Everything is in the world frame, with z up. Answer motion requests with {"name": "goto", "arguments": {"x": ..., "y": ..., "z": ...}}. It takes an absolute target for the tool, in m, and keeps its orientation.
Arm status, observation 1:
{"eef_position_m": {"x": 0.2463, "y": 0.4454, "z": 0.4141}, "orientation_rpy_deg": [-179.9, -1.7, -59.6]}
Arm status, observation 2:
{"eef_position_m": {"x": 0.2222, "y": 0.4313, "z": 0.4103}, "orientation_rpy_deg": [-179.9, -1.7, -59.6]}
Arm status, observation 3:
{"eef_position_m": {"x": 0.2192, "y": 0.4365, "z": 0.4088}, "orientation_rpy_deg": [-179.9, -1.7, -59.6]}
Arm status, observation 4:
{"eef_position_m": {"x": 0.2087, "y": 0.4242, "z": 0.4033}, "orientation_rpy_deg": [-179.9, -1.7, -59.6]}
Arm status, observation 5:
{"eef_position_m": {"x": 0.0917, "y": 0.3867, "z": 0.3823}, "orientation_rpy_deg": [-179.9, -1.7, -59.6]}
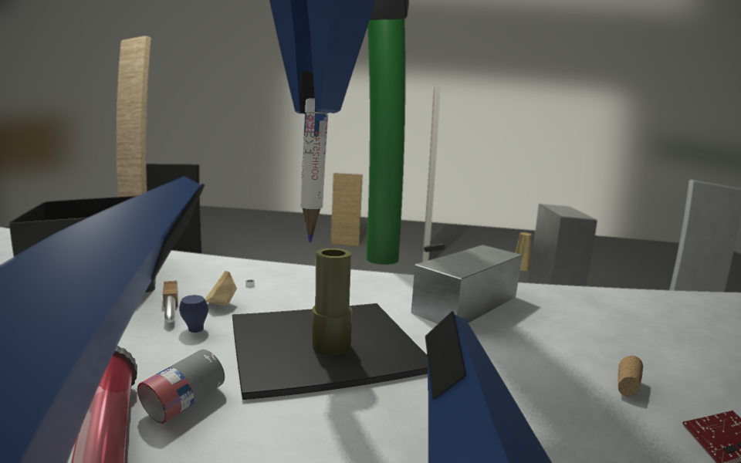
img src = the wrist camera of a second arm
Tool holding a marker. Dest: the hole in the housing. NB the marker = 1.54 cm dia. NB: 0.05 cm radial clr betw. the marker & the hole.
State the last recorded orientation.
[-179.9, -1.7, -59.6]
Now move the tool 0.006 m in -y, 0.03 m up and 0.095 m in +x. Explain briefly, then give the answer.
Now at {"x": 0.0917, "y": 0.3867, "z": 0.3823}
Move by {"x": 0.0950, "y": -0.0060, "z": 0.0300}
x: 0.0917 + 0.0950 = 0.1867
y: 0.3867 - 0.0060 = 0.3807
z: 0.3823 + 0.0300 = 0.4123
Answer: {"name": "goto", "arguments": {"x": 0.1867, "y": 0.3807, "z": 0.4123}}
